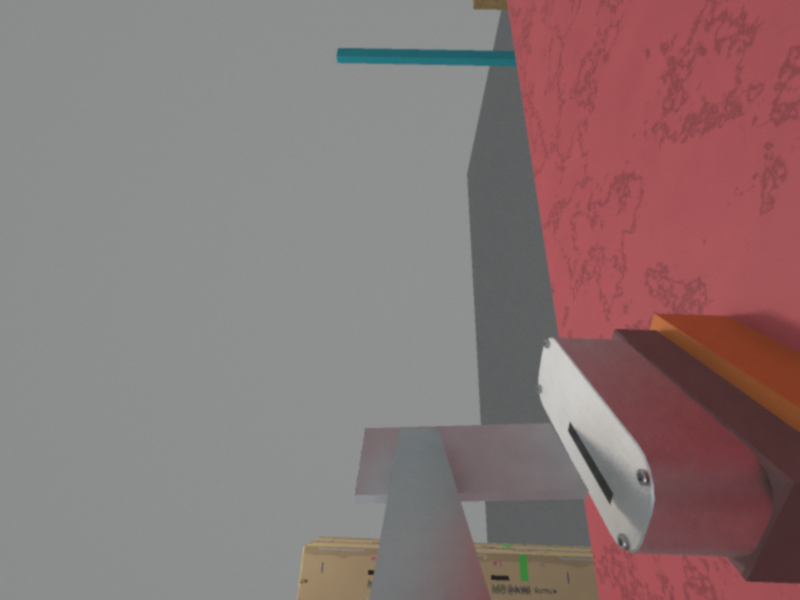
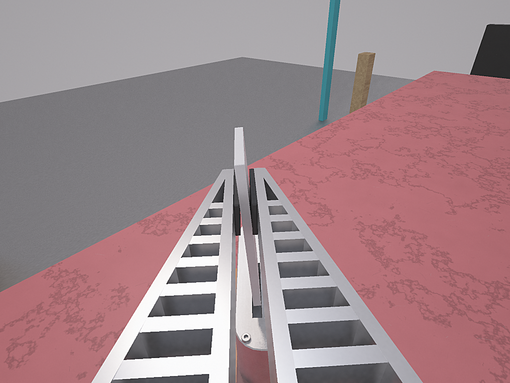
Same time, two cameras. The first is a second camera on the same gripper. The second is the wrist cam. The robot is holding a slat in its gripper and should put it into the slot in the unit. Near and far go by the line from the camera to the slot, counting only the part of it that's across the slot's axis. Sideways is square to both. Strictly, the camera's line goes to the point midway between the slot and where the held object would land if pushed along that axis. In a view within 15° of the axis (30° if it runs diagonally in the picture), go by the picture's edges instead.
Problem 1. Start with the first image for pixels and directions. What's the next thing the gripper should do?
Swing the slat's rear end 3° toward the top of the picture and 2° to the near side, pivoting on its tip. Shift the slat 0.9 mm to the near side. Then guide it straight in.
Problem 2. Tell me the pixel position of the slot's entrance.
[587, 458]
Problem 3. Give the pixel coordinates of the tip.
[566, 456]
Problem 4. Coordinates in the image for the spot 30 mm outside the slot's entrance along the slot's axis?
[503, 455]
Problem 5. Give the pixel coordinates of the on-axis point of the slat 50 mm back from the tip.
[427, 460]
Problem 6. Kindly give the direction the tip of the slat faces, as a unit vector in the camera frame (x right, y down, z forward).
[1.00, -0.04, -0.03]
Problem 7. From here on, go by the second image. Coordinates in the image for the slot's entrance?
[256, 287]
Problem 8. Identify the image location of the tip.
[255, 277]
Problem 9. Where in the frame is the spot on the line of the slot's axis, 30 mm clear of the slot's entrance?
[255, 244]
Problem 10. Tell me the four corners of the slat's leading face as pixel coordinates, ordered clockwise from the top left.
[250, 253], [257, 253], [261, 305], [253, 306]
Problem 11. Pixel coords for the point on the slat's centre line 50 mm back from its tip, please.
[245, 197]
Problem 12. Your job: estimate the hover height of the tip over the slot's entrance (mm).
6.9 mm
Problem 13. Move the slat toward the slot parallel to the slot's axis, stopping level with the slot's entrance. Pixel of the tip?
[255, 286]
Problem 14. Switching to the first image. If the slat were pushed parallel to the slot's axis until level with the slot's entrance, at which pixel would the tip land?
[586, 457]
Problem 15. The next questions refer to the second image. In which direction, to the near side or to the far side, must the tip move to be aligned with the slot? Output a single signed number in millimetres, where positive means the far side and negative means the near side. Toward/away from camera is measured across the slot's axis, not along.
-0.9
